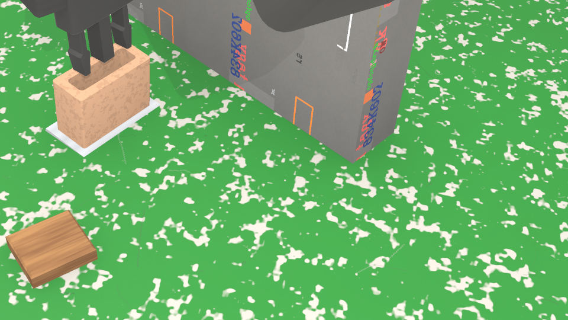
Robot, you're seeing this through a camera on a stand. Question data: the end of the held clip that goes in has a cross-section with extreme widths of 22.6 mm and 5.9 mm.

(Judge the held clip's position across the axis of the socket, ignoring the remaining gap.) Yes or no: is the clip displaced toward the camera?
No
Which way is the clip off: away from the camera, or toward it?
away
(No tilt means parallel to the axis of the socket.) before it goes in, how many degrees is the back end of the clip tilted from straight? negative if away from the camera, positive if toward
-4.6°
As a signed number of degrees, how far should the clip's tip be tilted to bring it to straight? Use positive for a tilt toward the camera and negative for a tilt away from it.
-4.6°
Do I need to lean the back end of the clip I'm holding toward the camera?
Yes.
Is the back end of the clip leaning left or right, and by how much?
Left, 4.2°
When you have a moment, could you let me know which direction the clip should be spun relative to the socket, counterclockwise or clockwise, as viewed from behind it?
Clockwise
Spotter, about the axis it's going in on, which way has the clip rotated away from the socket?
Counterclockwise
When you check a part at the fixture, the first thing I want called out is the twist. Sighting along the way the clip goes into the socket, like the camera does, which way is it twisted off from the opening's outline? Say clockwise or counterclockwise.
counterclockwise
